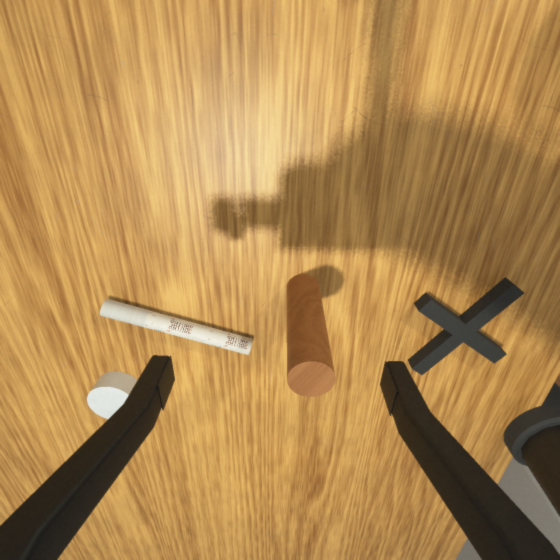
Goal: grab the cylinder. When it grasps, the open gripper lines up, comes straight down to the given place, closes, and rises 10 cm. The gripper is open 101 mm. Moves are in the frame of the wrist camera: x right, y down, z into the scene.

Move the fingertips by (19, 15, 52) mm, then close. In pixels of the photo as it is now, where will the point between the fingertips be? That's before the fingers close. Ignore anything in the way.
(307, 372)

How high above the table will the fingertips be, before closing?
107 mm

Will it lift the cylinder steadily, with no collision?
Yes.

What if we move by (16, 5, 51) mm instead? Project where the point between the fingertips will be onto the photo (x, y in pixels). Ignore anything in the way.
(304, 357)

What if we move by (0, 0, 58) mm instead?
(278, 346)

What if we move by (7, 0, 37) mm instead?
(290, 353)

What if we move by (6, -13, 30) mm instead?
(289, 334)

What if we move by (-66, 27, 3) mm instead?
(144, 423)

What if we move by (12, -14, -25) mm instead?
(305, 351)

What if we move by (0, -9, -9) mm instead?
(277, 355)

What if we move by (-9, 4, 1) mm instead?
(259, 378)
